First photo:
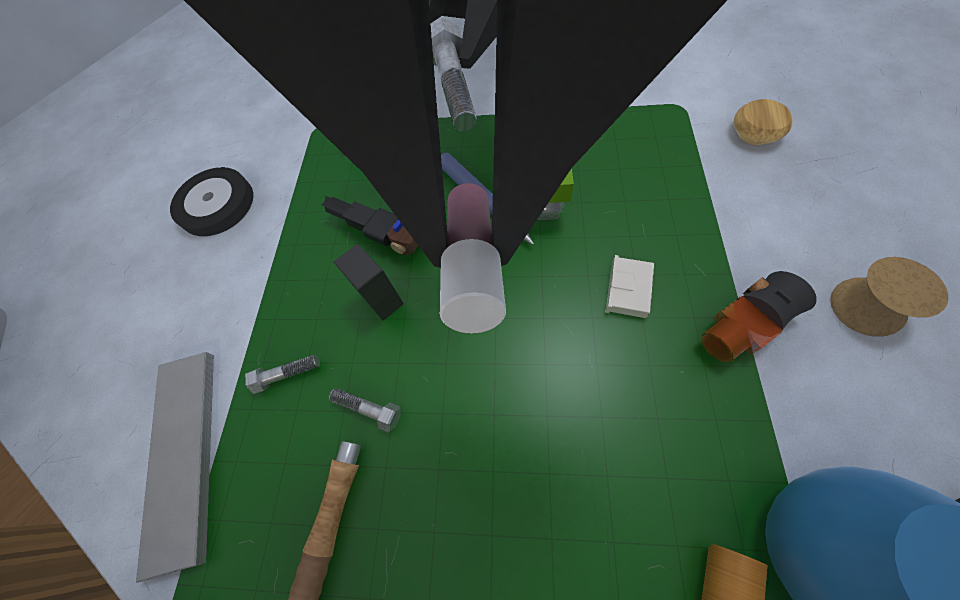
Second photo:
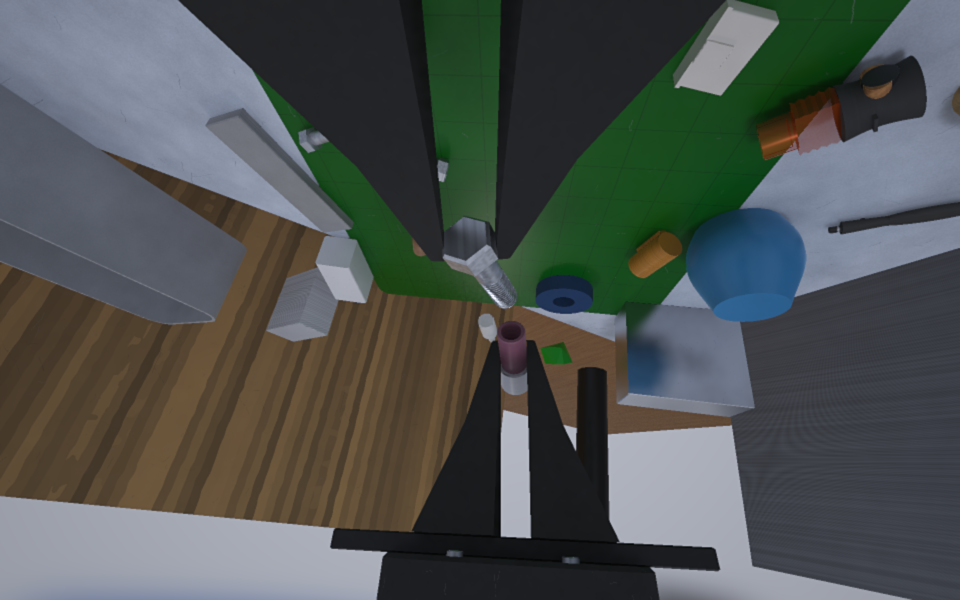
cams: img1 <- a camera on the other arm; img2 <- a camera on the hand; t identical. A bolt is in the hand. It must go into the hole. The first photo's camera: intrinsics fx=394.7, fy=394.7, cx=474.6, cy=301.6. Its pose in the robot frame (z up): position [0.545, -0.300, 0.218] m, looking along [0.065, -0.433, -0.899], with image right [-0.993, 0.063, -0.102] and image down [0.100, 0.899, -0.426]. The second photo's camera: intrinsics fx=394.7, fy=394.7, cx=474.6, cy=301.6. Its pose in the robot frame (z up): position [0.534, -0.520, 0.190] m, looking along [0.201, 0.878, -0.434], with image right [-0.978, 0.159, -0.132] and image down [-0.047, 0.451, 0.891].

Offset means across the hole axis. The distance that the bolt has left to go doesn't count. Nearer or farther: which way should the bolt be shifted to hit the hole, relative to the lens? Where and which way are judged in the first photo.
Farther
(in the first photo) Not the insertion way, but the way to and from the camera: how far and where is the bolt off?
7.5 mm too close to the camera
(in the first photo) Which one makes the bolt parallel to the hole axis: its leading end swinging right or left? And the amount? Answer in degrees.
Left, 11°
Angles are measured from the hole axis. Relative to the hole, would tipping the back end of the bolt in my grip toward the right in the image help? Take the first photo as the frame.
Yes
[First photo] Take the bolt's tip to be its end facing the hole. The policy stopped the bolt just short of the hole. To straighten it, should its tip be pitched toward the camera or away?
Its tip should be pitched toward the camera.
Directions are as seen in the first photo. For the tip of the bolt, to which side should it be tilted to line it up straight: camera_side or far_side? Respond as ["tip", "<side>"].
["tip", "camera_side"]
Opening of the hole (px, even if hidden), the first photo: [468, 199]
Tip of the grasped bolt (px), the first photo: [465, 122]
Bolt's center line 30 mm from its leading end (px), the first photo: [445, 55]
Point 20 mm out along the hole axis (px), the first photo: [466, 160]
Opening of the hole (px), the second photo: [511, 331]
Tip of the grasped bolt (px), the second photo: [506, 297]
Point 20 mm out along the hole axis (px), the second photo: [507, 299]
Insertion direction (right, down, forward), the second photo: [0.12, 0.64, 0.76]
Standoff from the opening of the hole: 29.6 mm
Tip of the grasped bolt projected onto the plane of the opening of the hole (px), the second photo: [511, 347]
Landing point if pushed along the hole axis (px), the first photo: [467, 176]
